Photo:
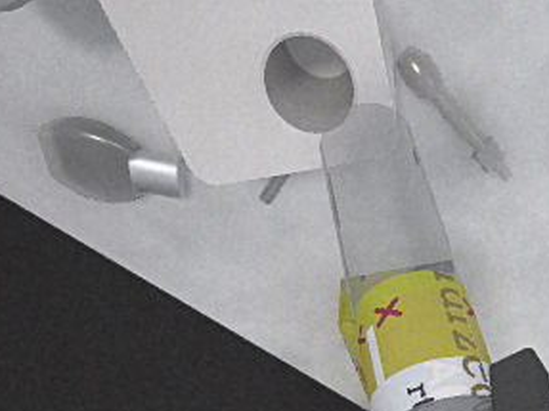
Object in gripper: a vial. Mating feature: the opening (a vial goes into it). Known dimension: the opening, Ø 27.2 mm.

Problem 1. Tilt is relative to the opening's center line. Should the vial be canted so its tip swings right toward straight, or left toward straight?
Right
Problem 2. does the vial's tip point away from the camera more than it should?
no
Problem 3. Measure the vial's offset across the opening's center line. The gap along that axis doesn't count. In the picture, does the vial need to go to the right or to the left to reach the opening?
It needs to go to the left.
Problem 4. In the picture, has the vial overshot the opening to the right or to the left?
It has overshot to the right.
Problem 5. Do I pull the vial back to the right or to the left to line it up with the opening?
left
